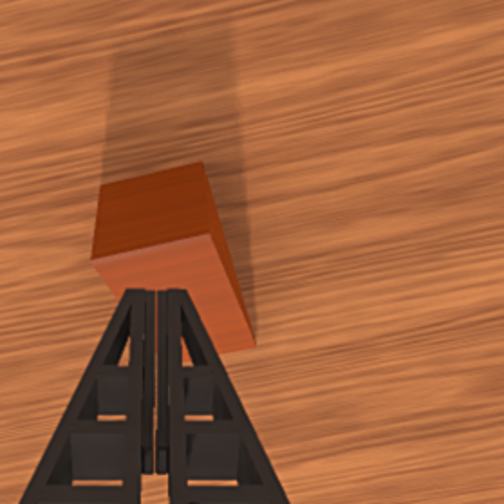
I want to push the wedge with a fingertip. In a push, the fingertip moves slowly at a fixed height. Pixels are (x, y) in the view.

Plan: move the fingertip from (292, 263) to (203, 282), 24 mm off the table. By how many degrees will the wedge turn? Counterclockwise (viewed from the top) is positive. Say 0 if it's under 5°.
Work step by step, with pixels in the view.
In the view, it goes mostly left.
The center of mass is at (174, 266). Projected to the push's height, it's at (175, 289).
The push's line passes through the center of mass.
Pushing left, through the center of mass, slides it with almost no turn.
Answer: 0
